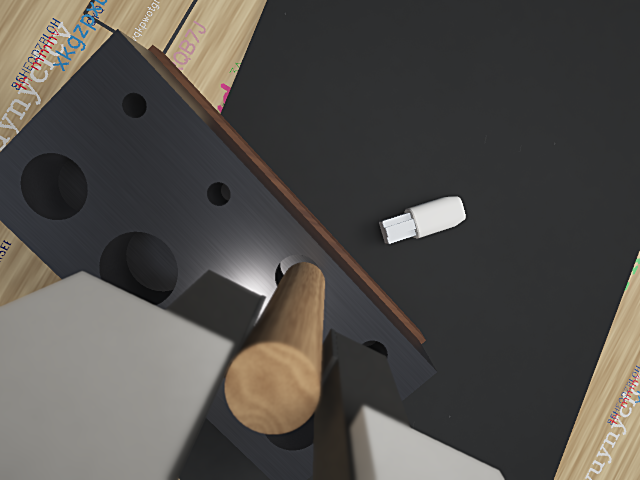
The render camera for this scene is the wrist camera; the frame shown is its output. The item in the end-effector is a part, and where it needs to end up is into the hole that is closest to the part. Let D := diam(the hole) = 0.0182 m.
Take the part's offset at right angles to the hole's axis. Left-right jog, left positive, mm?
2.4 mm
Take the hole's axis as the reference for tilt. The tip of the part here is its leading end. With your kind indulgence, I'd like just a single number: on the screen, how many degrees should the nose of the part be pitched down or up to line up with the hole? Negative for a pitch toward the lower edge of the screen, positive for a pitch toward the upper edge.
+4°
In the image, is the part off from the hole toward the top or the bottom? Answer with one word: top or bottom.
bottom
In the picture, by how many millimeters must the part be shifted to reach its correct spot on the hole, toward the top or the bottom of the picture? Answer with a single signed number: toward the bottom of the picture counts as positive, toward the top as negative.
-1.7 mm
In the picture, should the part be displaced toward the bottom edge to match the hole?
No
